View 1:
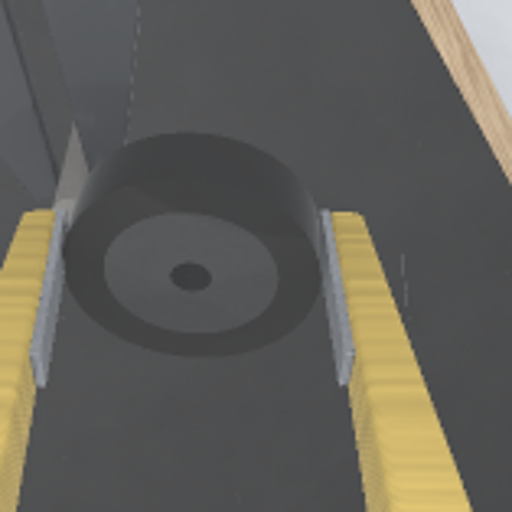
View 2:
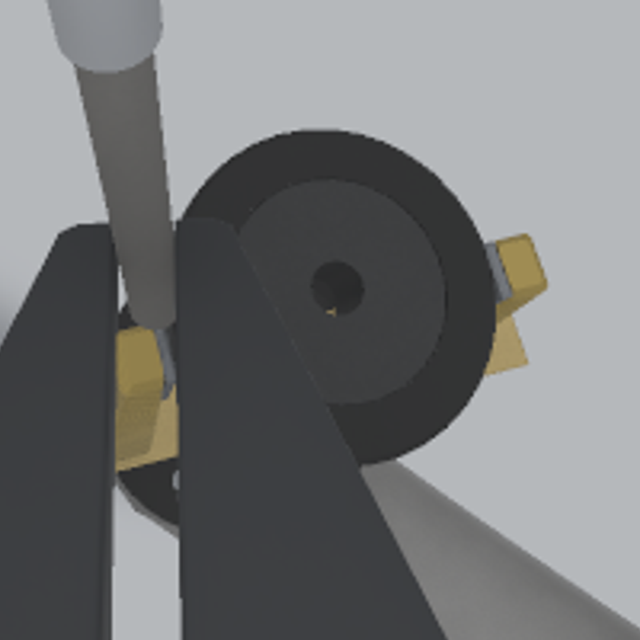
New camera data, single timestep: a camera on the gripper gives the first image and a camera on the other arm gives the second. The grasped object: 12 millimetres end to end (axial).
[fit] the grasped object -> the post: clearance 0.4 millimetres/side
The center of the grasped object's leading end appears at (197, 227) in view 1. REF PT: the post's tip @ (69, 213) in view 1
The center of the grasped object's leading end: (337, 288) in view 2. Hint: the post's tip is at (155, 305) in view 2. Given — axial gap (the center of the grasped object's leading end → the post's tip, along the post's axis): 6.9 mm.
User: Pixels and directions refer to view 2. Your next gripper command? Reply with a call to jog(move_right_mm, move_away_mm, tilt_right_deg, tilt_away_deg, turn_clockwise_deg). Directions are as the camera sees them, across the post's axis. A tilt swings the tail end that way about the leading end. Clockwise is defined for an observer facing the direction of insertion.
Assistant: jog(-21.0, -6.4, 12, -12, 0)
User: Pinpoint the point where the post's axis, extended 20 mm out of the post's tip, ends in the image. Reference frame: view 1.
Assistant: (56, 274)
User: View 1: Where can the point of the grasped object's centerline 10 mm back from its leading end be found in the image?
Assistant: (191, 270)
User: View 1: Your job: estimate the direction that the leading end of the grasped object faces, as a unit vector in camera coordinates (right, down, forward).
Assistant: [0.06, -0.69, 0.72]
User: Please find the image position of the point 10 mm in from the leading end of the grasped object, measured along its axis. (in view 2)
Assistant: (314, 301)
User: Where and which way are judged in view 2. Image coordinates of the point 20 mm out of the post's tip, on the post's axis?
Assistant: (164, 363)
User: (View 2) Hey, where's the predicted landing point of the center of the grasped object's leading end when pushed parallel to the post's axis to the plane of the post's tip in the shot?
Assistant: (343, 264)
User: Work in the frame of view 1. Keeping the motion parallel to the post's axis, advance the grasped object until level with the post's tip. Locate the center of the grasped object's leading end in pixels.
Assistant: (195, 208)
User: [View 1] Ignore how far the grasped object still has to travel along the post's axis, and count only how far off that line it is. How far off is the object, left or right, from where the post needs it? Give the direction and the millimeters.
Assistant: 21.8 mm right
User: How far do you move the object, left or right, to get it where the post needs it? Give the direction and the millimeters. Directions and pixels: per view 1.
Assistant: 21.8 mm left
